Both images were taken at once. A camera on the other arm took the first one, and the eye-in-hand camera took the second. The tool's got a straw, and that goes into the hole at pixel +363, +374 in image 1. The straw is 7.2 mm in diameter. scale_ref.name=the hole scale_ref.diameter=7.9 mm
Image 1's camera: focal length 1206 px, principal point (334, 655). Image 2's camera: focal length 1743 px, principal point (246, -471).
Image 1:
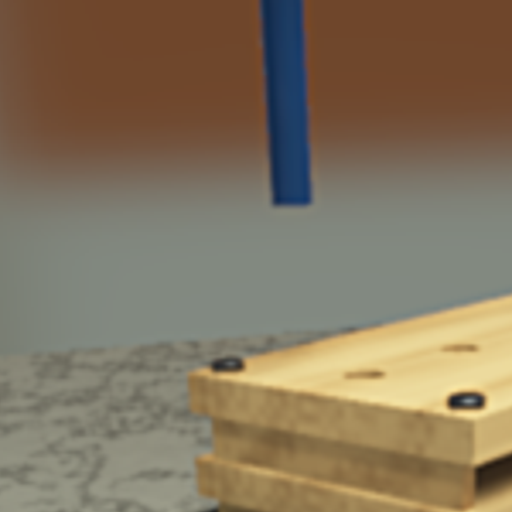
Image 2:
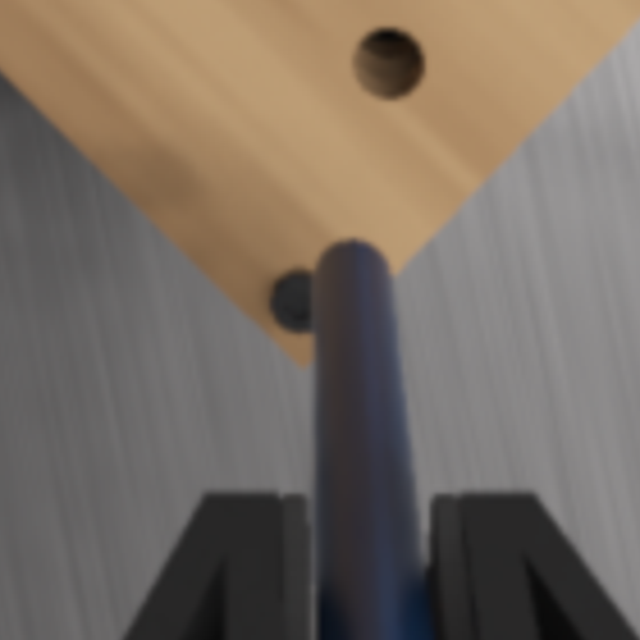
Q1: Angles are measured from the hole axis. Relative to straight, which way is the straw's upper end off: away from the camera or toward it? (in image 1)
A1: Its upper end is off toward the camera.
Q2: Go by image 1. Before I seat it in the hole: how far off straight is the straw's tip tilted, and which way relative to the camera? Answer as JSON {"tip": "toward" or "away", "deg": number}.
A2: {"tip": "away", "deg": 2}
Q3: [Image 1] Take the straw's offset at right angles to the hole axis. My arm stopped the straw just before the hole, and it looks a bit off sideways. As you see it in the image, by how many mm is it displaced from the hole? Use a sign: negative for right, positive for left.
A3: +11.6 mm
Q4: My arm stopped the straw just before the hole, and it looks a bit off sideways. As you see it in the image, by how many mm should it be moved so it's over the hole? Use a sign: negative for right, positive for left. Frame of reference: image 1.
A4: -11.6 mm
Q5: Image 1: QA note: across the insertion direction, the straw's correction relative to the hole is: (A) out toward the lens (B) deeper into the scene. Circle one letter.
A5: A
